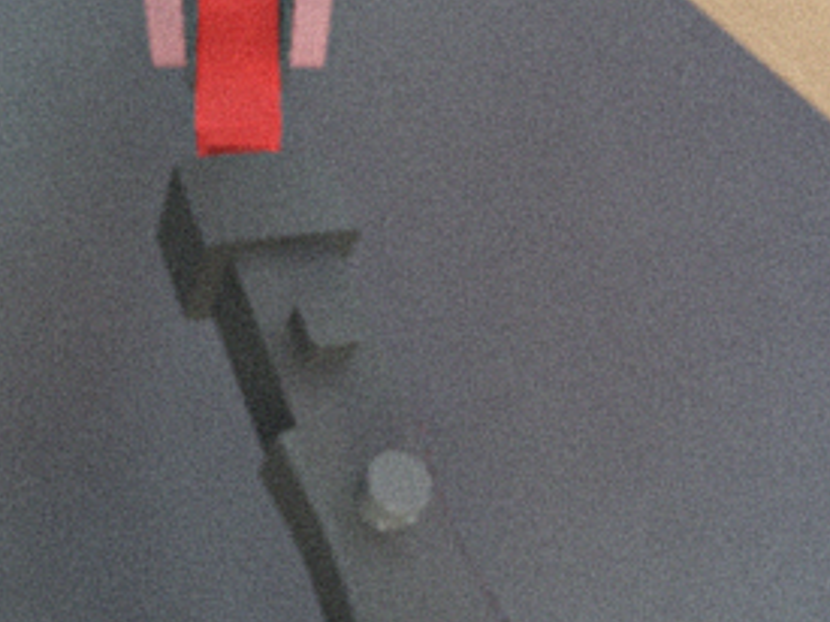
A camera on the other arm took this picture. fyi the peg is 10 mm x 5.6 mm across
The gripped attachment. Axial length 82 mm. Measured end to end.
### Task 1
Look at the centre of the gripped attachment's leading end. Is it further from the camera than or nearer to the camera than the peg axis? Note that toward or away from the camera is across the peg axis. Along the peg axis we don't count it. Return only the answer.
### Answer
Nearer
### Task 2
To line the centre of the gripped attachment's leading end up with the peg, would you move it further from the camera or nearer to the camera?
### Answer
Further
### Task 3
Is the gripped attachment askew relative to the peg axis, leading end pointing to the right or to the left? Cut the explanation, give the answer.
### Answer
Left
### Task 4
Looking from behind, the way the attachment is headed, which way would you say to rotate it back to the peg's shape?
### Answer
Counterclockwise.
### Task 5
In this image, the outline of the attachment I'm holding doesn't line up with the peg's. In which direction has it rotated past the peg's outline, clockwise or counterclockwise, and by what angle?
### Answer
Clockwise, 13.5°.
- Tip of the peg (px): [238, 153]
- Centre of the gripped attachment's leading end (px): [237, 193]
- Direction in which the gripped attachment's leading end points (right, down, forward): [-0.32, -0.87, 0.37]
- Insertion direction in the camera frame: [-0.01, -0.91, 0.40]
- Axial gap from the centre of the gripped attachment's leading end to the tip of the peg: 7.7 mm
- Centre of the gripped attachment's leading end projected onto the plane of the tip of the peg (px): [237, 142]
